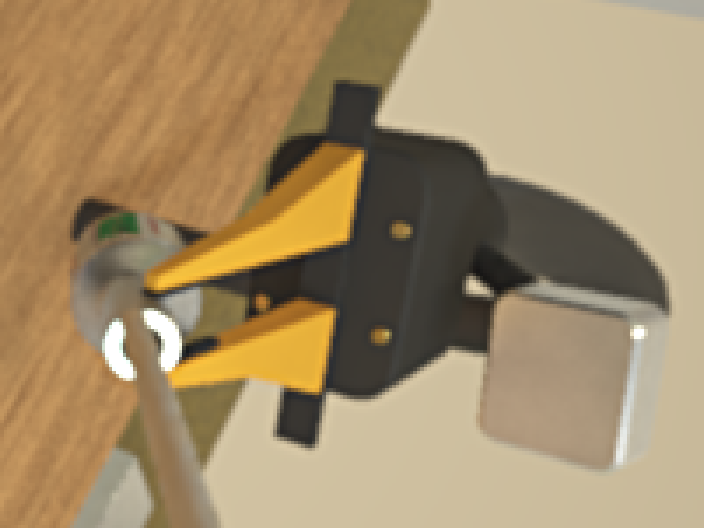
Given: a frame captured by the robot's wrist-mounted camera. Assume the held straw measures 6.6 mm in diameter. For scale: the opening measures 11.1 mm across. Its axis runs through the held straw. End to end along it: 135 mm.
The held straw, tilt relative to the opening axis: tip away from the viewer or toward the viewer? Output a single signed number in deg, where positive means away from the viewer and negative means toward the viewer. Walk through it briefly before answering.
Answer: If it were straight, the held straw would be seen about 17° from end-on
It's seen about 17° from end-on
Its rear end leans 17 - 17 = 0°
So: 0
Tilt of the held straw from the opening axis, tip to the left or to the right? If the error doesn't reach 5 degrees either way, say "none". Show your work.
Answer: Tip at [134, 324]
50 mm back along its center line: [158, 402]
If it were straight, that would be at [146, 408]
The difference has a component of 12.4 px to the right
At about 5.71 px/mm, that's 12.4 / 5.71 = 2.2 mm
Its rear end leans asin(2.2 / 50) = 3° that way, so its tip points to the left
So: none
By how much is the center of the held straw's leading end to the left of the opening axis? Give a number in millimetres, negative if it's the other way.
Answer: 1.0
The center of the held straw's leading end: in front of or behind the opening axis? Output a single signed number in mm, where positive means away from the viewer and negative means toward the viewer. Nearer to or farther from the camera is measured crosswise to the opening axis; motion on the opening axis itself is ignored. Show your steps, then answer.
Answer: Tip at [134, 324], opening at [142, 346]
Gap along the axis ≈ 10.9 mm
Pushed straight in, it lands at [132, 309]
Its miss has a component of 37.2 px toward the viewer
Scale that way ≈ 4.15 px/mm
Offset = 37.2 / 4.15 = 9.0 mm
So: -9.0
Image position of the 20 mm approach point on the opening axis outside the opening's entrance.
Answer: [146, 375]
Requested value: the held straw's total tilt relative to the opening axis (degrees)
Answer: 3
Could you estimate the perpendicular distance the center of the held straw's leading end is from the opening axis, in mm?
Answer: 9.0
